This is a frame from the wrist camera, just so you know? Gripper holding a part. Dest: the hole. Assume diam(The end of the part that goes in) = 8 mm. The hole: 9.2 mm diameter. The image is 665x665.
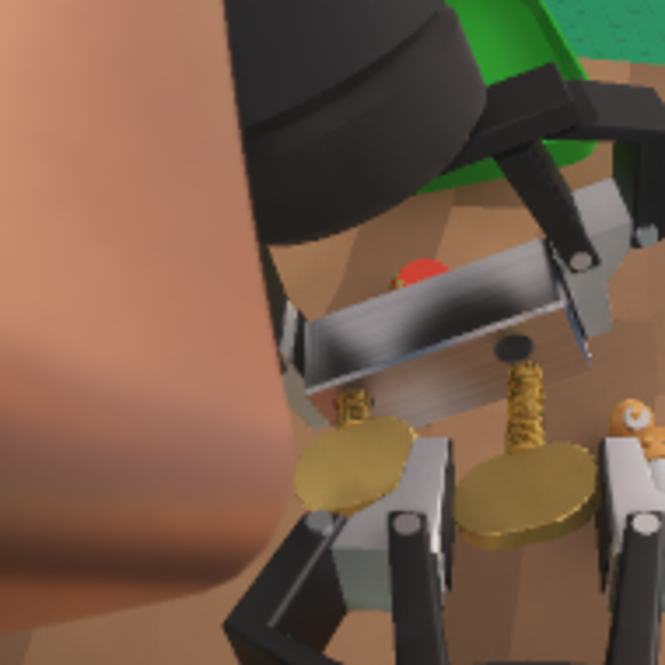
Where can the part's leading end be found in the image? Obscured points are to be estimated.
(525, 374)

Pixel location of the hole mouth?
(513, 348)

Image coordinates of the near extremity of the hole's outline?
(510, 335)

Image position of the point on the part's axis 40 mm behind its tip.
(526, 508)

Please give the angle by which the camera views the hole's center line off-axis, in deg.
49.8°

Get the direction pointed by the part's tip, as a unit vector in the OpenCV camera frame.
[0.02, -0.54, 0.84]

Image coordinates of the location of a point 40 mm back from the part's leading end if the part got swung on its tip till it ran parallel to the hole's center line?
(561, 529)

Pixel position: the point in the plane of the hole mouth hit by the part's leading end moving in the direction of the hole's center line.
(523, 366)

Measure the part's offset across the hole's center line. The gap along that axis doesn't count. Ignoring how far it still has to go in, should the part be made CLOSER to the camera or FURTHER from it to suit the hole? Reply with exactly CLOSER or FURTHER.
CLOSER

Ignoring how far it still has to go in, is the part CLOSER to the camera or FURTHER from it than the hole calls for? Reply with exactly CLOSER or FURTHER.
FURTHER

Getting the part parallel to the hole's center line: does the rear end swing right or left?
right

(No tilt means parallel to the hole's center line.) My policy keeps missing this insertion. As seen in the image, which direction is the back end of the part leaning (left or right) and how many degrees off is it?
Left, 8.1 degrees

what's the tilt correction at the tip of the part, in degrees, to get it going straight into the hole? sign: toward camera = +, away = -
+13.1°

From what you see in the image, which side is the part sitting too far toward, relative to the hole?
The right

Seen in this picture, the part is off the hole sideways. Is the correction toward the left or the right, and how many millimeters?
Toward the left, 1.2 mm
